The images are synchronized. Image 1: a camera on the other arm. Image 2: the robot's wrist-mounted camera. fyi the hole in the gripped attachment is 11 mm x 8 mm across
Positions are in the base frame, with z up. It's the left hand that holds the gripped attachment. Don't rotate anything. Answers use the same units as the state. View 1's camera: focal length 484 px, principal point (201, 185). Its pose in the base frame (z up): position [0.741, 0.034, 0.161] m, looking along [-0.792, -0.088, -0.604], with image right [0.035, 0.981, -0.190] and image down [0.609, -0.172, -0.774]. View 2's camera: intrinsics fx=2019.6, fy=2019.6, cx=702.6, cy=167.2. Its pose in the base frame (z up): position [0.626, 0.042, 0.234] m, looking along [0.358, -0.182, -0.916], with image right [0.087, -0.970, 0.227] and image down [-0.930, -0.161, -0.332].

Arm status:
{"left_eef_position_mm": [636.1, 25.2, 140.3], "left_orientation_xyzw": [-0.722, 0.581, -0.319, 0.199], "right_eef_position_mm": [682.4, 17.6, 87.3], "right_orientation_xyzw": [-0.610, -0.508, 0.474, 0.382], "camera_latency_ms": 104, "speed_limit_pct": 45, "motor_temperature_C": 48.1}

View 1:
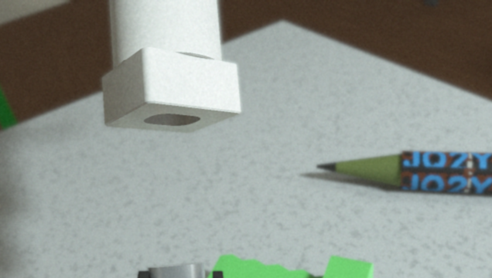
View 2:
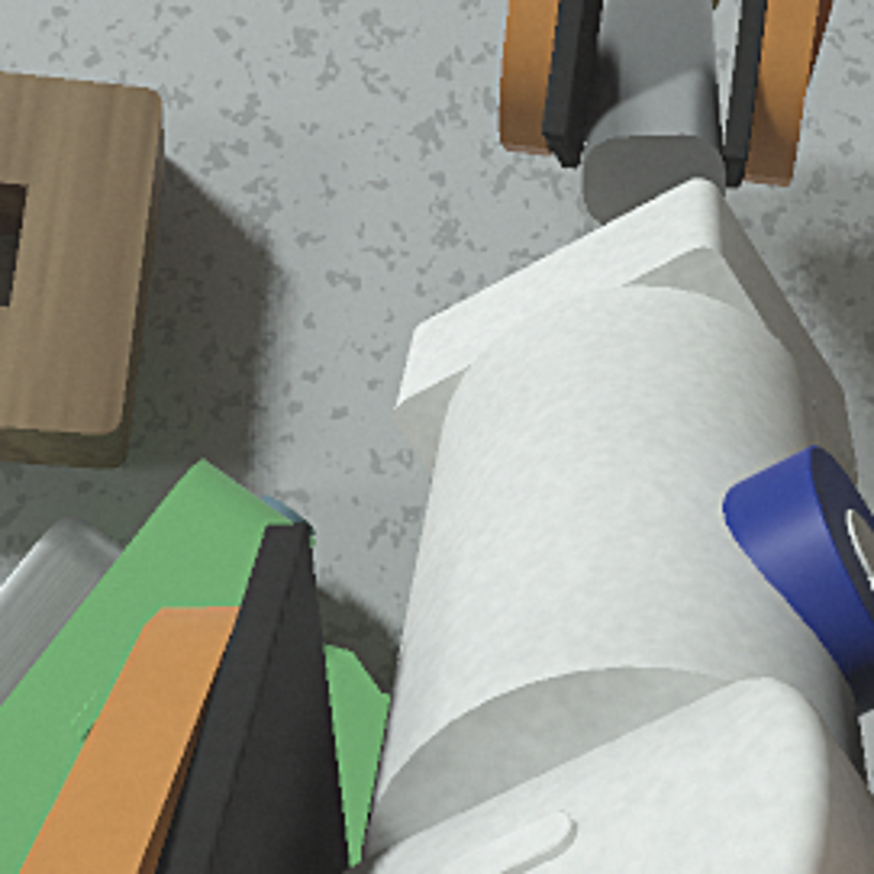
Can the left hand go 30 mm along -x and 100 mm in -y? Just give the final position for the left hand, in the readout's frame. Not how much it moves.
[606.1, -74.8, 140.3]
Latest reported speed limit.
45%
